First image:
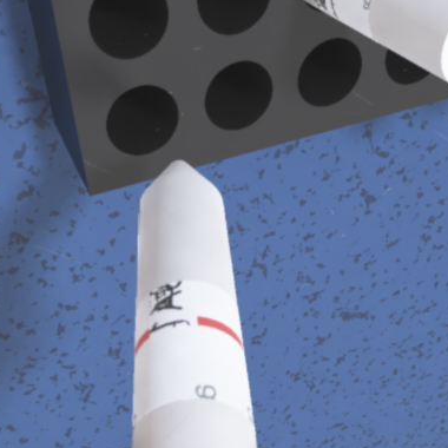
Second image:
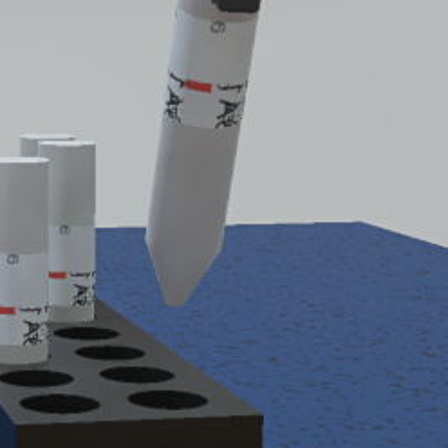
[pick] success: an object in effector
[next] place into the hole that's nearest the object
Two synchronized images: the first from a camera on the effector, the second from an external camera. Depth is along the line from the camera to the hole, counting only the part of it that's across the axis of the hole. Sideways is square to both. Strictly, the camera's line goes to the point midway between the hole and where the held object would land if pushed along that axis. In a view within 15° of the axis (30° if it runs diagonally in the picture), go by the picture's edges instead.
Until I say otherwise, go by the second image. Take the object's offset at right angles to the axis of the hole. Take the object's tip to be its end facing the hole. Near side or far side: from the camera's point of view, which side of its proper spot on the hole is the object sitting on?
Far side
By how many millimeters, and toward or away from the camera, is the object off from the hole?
1.8 mm away from the camera.
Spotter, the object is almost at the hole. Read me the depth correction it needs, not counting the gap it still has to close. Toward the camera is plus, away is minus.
+1.8 mm
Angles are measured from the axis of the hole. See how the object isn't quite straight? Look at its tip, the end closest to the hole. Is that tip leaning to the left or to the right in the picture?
Left
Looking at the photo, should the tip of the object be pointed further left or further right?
It should be pointed further right.
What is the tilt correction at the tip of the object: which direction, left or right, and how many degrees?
Right, 6°
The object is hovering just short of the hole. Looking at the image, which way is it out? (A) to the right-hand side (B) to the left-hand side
A
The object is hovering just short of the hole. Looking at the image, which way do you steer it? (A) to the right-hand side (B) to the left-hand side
B
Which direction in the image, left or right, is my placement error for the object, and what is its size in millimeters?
Right, 1.5 mm
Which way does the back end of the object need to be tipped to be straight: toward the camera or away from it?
The back end needs to be tipped away from the camera.
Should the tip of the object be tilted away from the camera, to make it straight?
No
